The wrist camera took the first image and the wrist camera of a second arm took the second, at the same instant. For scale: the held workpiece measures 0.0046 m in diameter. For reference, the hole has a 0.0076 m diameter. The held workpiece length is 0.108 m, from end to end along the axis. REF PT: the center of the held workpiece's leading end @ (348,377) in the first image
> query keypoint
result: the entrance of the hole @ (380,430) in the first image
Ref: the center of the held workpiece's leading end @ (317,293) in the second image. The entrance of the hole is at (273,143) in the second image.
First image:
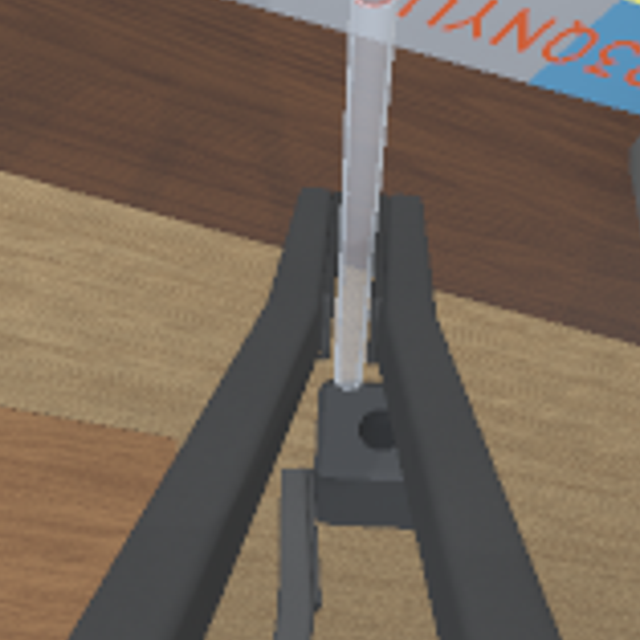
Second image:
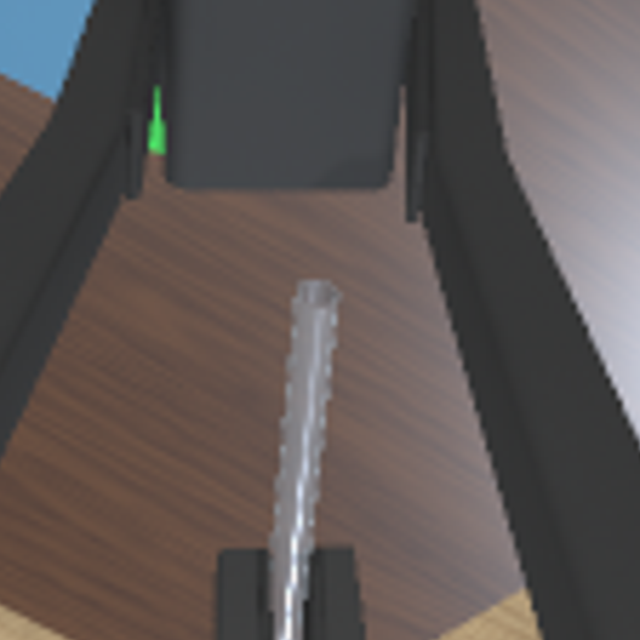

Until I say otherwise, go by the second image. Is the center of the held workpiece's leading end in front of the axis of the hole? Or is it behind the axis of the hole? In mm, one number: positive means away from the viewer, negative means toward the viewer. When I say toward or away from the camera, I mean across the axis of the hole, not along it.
2.1

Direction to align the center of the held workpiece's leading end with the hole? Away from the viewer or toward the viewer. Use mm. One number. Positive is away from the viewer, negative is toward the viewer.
-2.1

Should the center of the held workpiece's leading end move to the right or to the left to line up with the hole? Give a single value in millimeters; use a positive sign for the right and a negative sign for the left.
-6.0

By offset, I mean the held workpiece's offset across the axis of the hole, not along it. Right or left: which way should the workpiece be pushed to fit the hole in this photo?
It should be pushed to the left.
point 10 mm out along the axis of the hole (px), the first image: (383,411)
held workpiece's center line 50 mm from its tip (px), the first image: (357,244)
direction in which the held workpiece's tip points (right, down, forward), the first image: [0.01, 0.41, 0.91]
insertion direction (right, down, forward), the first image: [0.01, 0.41, 0.91]
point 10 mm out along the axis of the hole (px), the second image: (266,217)
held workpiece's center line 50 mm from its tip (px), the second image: (286,587)
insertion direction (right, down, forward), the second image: [0.04, -0.79, -0.62]
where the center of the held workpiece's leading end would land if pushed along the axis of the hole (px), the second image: (334,135)
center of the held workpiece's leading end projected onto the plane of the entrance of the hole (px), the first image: (345,421)

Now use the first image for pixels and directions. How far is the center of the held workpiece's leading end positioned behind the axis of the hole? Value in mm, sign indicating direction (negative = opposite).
0.9
